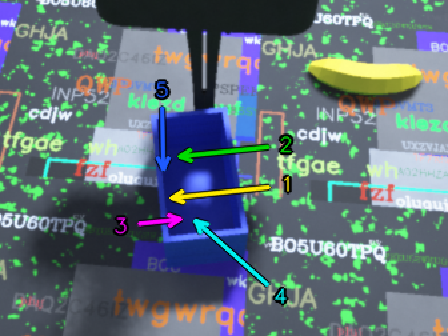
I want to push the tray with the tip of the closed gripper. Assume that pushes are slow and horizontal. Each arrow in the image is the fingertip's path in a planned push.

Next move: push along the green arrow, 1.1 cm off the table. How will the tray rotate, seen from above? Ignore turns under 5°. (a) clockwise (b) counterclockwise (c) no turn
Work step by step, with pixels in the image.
The push goes from (267, 147) to (180, 156).
In the image, it goes mostly left.
The center of mass is at (197, 189). Projected to the push's height, it's at (197, 195).
The push's line passes above the center of mass.
Pushing left, above the center of mass, turns it counterclockwise.
Answer: b
